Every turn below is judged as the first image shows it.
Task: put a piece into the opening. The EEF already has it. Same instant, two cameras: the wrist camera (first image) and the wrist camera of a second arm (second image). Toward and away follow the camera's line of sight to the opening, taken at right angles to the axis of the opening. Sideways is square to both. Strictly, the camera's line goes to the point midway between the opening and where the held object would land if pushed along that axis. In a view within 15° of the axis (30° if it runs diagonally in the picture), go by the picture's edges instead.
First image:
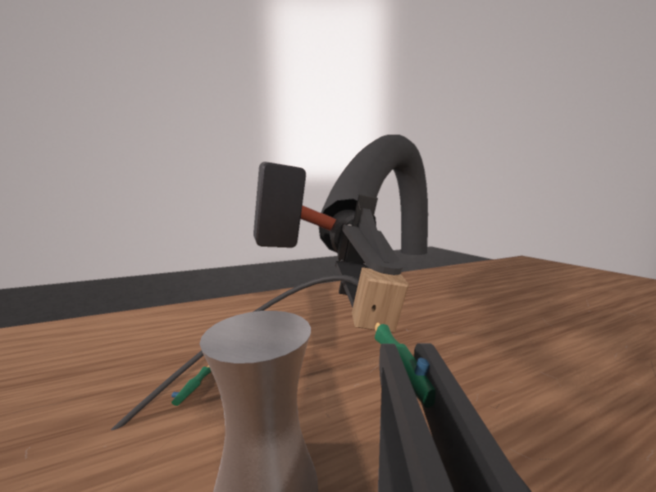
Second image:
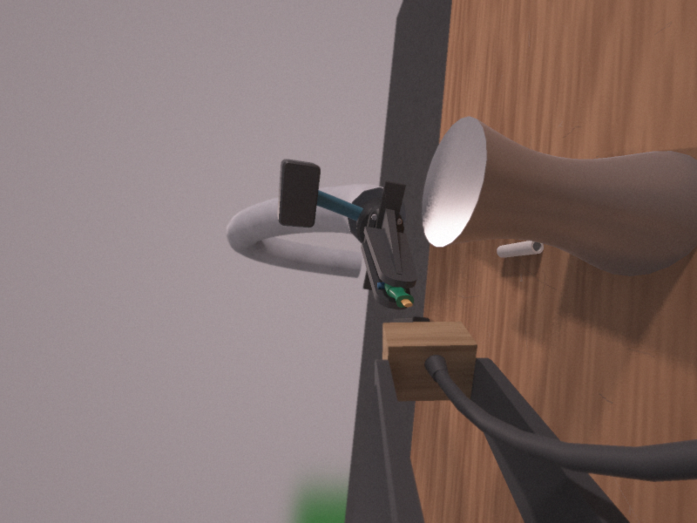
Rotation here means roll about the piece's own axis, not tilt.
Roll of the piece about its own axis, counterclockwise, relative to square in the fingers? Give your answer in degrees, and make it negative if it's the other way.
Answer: -15
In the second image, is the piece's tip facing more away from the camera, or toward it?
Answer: Toward
